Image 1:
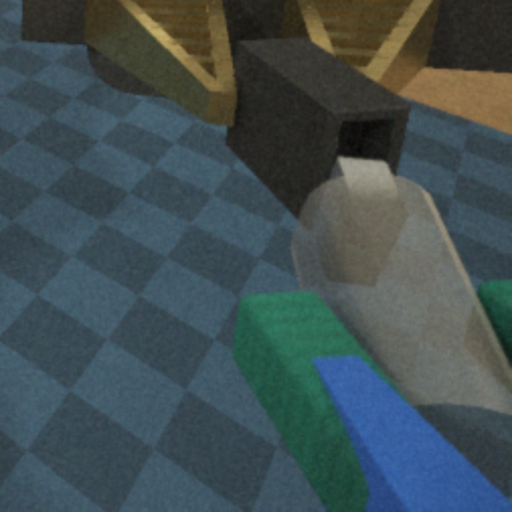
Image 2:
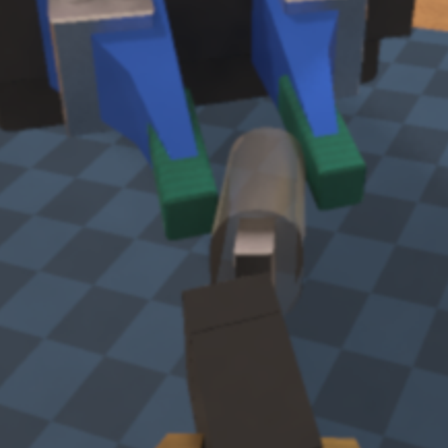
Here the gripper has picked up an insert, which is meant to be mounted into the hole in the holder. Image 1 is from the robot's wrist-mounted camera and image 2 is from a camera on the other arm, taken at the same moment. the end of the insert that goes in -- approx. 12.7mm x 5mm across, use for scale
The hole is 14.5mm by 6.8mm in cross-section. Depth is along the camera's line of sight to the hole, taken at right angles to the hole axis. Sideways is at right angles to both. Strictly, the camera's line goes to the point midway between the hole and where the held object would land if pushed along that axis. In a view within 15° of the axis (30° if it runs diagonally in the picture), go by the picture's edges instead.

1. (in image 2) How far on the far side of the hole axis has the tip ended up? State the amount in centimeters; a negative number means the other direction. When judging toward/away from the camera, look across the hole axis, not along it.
0.09

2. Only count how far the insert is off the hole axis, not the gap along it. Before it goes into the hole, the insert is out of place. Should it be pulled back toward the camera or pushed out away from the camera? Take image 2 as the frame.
Pulled back

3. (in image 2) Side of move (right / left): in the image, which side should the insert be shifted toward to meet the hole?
Left

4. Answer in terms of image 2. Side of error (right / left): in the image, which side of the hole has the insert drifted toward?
Right

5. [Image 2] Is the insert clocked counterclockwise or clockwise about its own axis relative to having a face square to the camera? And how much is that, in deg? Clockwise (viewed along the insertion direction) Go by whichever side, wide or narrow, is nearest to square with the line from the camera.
clockwise, 6°

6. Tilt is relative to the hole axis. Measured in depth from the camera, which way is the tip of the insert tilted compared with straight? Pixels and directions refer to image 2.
Toward the camera
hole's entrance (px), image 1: [359, 171]
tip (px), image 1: [346, 193]
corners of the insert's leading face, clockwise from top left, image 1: [337, 156], [382, 161], [354, 228], [312, 223]
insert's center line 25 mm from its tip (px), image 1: [413, 387]
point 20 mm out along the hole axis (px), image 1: [484, 274]
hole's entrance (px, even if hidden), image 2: [226, 327]
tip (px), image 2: [253, 292]
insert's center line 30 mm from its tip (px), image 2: [266, 183]
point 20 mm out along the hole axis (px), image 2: [199, 217]
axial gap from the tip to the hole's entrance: 0.45 cm
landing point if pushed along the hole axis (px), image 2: [261, 319]
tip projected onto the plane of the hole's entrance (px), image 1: [324, 174]

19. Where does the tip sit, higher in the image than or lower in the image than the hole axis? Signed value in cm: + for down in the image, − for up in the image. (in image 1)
0.32

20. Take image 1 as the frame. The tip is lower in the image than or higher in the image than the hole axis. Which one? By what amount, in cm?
lower, 0.32 cm

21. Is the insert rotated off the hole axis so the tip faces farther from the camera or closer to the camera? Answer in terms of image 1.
farther

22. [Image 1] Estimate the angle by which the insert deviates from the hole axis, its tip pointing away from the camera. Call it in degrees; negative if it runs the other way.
2
